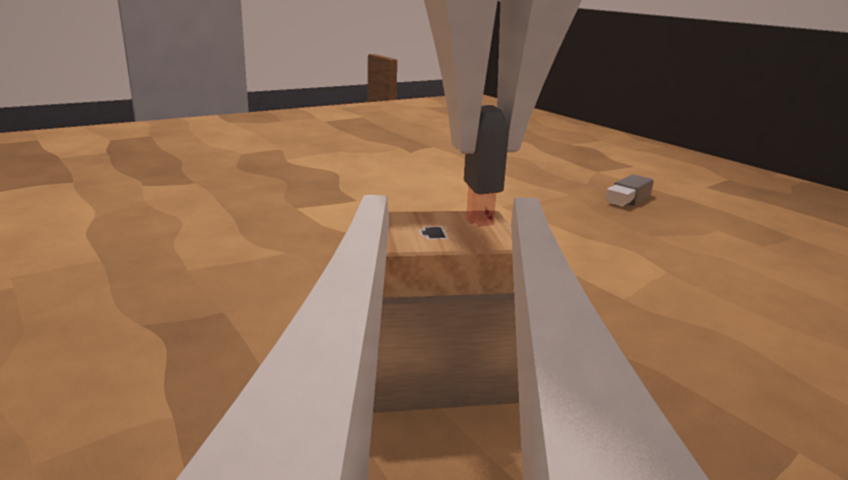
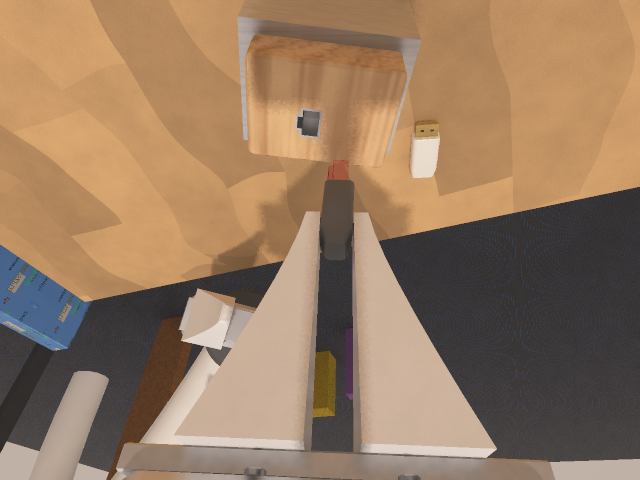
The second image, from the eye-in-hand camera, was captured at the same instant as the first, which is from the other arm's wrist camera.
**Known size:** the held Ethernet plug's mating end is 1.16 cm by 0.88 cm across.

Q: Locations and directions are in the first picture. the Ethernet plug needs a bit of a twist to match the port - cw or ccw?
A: cw
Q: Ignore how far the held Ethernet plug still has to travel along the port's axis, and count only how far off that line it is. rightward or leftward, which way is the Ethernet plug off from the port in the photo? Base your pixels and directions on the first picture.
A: rightward
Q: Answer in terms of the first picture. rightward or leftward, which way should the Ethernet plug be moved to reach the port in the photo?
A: leftward
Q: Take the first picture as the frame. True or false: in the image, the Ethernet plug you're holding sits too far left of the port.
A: False
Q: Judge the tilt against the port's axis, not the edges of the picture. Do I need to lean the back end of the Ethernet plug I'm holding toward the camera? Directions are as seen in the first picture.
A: No.
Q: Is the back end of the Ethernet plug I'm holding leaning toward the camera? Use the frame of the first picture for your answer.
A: Yes.
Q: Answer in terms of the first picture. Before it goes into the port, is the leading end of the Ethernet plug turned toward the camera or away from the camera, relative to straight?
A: away
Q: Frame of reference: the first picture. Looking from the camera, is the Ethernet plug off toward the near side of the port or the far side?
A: Near side
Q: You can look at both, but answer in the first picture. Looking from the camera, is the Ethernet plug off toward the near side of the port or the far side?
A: Near side
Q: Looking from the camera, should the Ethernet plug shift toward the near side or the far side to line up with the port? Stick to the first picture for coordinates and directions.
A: Far side
